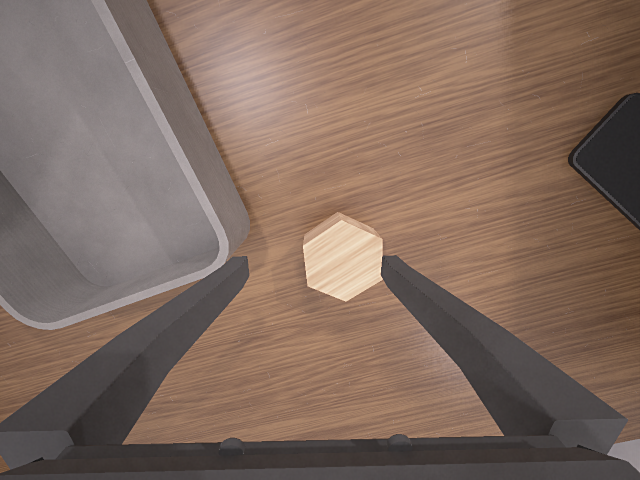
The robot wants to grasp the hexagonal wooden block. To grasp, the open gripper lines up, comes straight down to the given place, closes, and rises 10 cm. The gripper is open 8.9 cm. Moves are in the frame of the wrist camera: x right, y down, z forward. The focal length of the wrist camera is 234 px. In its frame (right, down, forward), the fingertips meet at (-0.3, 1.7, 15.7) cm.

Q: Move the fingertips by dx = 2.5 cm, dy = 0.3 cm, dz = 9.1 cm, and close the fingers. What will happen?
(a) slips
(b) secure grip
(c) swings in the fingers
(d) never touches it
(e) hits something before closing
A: b

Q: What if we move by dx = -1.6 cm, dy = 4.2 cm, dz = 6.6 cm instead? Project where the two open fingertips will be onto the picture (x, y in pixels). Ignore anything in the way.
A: (252, 303) and (346, 302)

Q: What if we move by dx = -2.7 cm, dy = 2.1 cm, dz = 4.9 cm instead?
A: (235, 284) and (336, 283)
